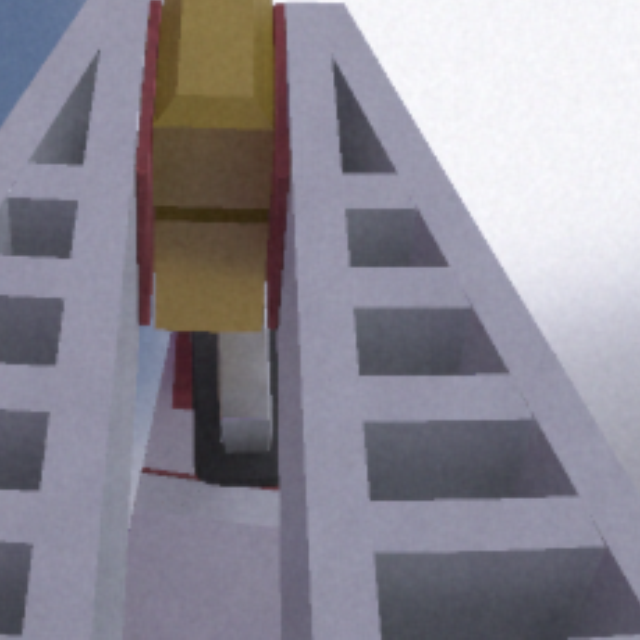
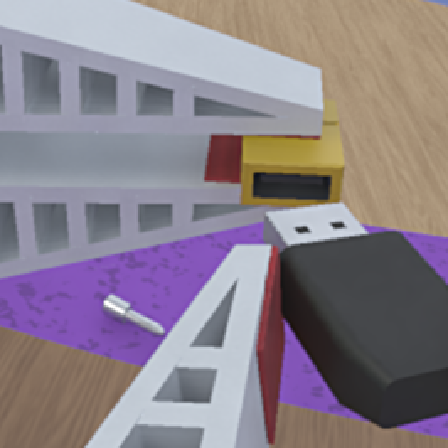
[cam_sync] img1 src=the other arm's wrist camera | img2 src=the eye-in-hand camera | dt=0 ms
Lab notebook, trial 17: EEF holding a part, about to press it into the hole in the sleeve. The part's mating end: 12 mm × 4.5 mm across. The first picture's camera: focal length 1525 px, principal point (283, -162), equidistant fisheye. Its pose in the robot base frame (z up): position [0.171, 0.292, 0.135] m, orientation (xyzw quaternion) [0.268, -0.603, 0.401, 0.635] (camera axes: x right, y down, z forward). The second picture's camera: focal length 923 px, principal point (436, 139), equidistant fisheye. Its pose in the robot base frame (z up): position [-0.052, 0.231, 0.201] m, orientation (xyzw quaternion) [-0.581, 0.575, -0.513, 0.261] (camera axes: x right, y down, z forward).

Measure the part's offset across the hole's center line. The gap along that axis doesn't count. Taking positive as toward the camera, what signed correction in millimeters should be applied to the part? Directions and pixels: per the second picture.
-3.0 mm
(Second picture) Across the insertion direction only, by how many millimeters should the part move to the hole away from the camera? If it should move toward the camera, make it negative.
+3.0 mm
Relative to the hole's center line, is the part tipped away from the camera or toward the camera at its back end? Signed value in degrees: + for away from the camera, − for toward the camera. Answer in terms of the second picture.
0.2
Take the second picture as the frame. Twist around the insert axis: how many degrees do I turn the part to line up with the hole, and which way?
2.2°, counterclockwise
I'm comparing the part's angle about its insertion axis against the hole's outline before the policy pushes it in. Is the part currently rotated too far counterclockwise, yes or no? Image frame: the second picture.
No.
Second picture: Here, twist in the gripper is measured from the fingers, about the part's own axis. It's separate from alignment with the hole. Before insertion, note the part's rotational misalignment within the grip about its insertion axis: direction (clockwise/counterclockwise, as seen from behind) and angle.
Clockwise, 8.6°
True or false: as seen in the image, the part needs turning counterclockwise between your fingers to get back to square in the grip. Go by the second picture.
True
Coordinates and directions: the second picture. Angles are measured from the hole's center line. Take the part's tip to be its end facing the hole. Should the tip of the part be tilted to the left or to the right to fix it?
The tip should be tilted to the right.
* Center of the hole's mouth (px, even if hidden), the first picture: (210, 260)
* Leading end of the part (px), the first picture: (243, 355)
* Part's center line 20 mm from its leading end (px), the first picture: (245, 415)
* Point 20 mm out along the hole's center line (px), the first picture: (206, 404)
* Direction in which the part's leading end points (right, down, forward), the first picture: [0.01, -0.61, -0.80]
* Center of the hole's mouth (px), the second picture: (291, 186)
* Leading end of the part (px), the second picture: (302, 220)
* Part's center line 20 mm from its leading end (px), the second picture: (364, 302)
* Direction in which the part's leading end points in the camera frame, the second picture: [-0.49, -0.44, 0.75]
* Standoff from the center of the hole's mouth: 13.8 mm
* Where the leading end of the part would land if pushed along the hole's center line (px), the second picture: (299, 169)
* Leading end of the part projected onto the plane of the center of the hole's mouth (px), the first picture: (248, 252)
